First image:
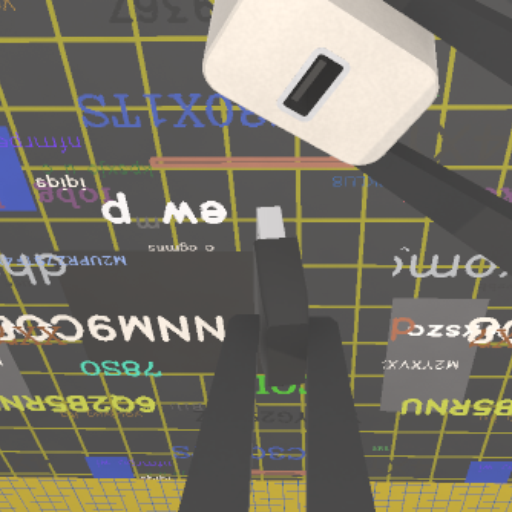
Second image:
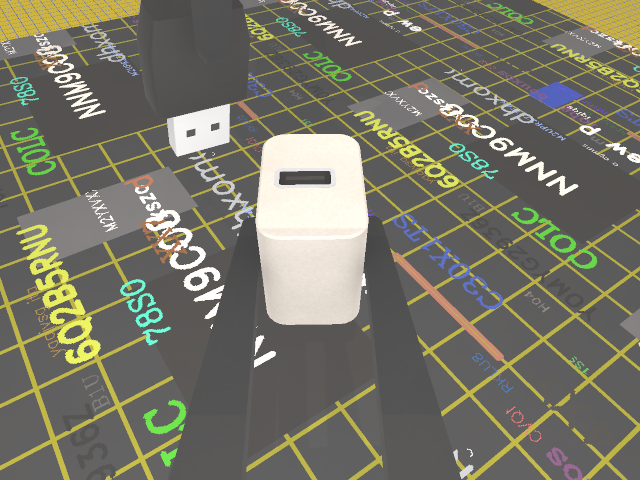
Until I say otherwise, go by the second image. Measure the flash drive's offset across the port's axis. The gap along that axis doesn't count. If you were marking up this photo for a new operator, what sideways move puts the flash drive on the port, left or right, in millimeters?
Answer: Right, 23 mm
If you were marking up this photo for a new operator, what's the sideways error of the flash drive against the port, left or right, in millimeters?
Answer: Left, 23 mm
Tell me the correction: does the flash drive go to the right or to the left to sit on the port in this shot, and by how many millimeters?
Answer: To the right, 23 millimeters
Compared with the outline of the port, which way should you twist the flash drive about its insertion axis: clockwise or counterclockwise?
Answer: Twist it clockwise.
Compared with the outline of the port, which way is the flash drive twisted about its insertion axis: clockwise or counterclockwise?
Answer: It's twisted counterclockwise.
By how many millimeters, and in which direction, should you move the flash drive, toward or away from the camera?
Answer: 2 mm away from the camera
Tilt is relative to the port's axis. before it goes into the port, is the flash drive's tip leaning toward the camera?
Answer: no
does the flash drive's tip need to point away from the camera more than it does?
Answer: no
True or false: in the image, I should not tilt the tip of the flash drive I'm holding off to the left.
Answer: True
